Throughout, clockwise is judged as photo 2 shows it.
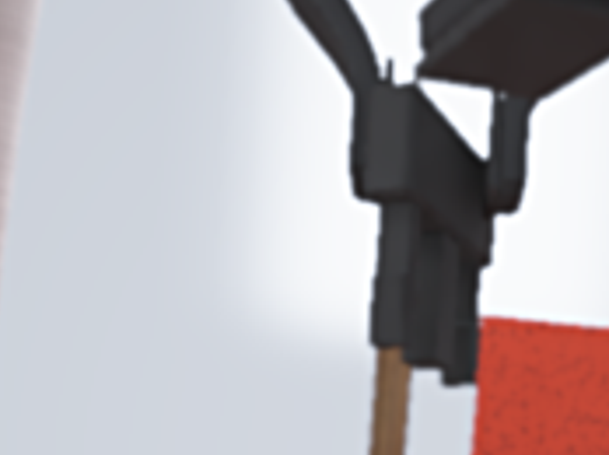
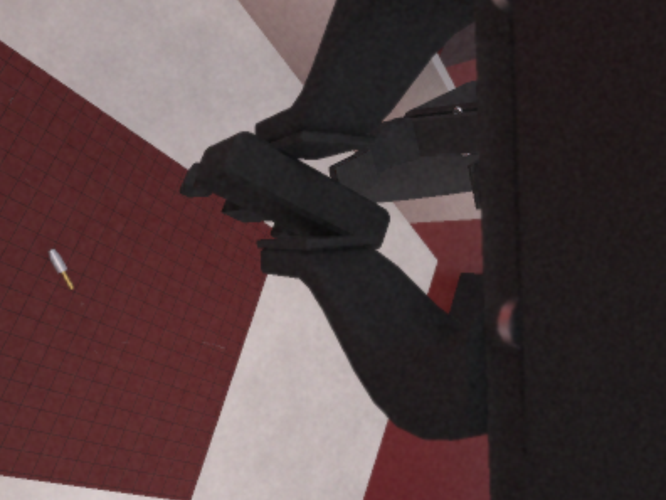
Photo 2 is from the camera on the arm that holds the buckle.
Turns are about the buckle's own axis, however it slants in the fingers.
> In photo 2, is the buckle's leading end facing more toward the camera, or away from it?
Away

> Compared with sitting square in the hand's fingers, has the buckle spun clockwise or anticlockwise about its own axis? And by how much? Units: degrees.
Clockwise, 26 degrees

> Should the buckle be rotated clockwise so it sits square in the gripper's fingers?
No
